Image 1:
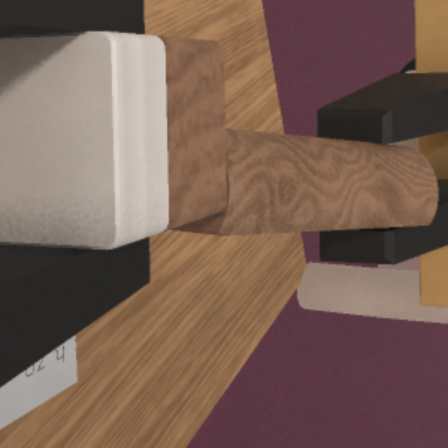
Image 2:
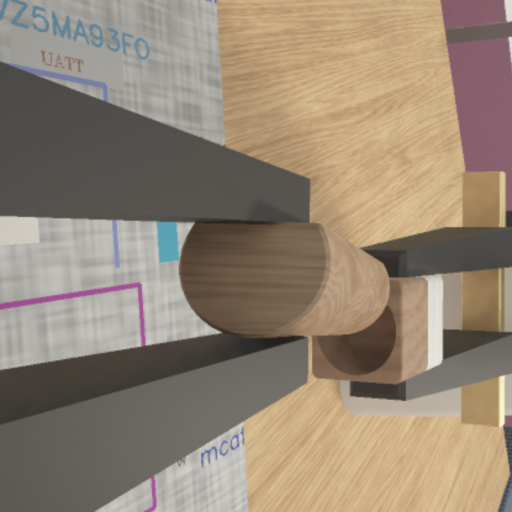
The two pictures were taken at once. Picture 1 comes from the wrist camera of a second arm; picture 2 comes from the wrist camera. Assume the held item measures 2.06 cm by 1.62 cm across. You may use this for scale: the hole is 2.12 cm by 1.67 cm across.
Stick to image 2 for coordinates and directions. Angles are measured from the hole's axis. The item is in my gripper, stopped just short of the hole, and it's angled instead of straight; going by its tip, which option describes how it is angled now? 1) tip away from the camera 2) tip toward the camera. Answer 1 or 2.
1

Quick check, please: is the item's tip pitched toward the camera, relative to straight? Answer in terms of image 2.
No

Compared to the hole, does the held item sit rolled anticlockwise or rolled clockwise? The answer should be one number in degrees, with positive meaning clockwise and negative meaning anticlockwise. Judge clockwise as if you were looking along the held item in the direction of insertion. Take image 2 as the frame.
0

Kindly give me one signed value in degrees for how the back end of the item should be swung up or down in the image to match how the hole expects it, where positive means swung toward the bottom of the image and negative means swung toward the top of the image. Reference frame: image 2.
+4°

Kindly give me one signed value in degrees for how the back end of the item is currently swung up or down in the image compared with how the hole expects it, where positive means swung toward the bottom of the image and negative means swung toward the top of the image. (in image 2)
-4°

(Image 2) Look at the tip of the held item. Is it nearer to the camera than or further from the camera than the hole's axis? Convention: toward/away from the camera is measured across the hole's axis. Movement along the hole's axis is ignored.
Nearer

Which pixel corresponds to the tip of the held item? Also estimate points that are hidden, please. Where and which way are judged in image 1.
[184, 192]

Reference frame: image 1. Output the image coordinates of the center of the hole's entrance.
[151, 126]

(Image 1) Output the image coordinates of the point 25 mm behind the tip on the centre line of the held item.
[298, 193]

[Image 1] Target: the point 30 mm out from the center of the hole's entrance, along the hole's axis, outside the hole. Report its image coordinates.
[249, 116]

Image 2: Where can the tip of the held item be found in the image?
[344, 288]

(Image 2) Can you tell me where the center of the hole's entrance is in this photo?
[355, 330]

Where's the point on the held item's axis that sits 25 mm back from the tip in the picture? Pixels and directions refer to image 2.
[314, 279]

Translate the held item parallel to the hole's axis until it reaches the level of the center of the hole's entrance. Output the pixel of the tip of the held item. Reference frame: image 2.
[359, 286]

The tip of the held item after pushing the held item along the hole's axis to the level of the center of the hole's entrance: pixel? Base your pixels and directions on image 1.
[158, 199]
